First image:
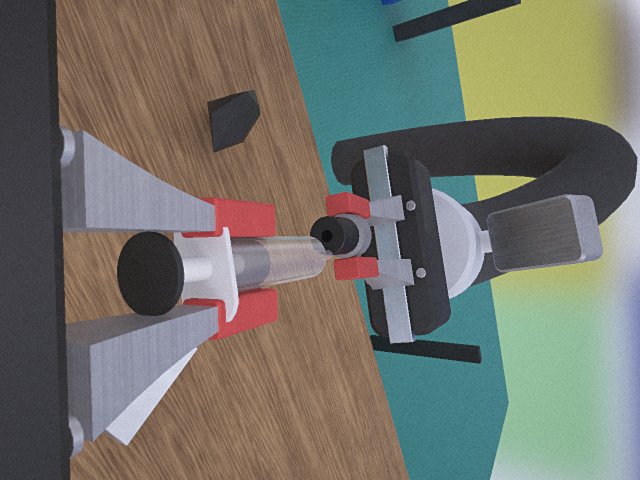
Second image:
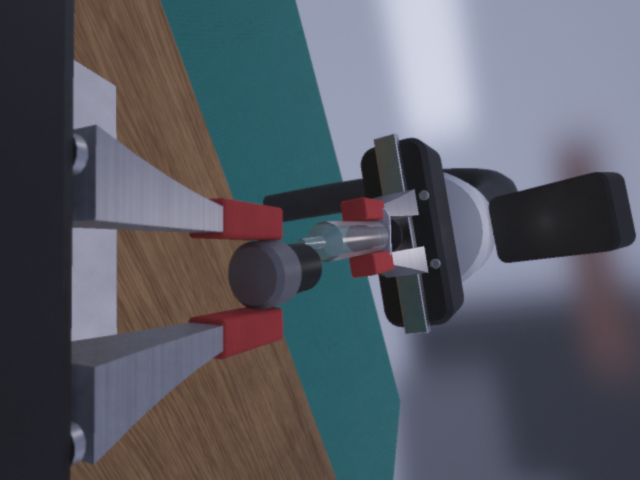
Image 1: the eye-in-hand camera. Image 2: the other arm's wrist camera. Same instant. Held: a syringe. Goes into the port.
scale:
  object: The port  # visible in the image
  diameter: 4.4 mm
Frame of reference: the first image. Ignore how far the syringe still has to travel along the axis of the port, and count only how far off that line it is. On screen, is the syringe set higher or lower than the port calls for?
lower
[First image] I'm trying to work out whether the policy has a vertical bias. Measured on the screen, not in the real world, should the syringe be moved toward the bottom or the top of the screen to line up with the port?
Top
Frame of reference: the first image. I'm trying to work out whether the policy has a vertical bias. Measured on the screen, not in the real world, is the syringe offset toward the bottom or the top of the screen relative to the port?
Bottom
